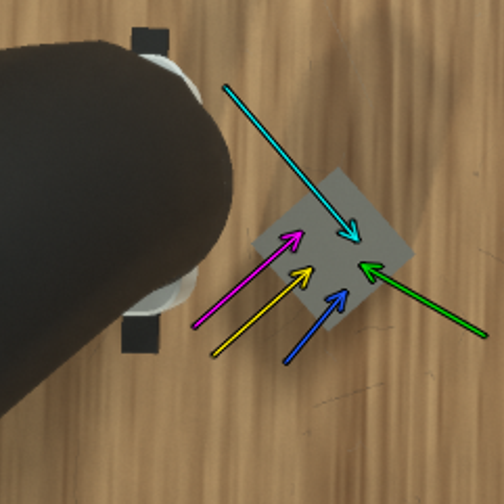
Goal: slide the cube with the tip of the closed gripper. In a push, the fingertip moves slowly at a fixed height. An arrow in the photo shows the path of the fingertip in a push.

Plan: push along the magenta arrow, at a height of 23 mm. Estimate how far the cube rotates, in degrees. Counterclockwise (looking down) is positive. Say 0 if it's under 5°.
-32
